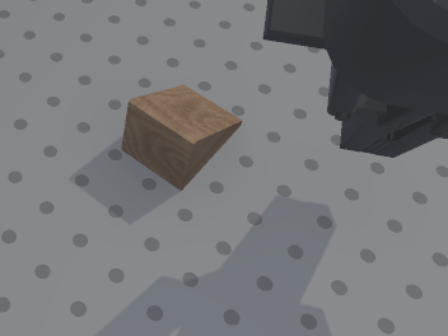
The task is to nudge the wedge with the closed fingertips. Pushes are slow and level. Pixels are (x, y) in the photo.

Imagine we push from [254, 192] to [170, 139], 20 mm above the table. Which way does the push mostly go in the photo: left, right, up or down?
left

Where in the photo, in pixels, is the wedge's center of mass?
[177, 130]

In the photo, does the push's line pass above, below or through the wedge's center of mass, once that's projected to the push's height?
Below it

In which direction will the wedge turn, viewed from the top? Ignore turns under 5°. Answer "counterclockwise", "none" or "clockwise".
clockwise
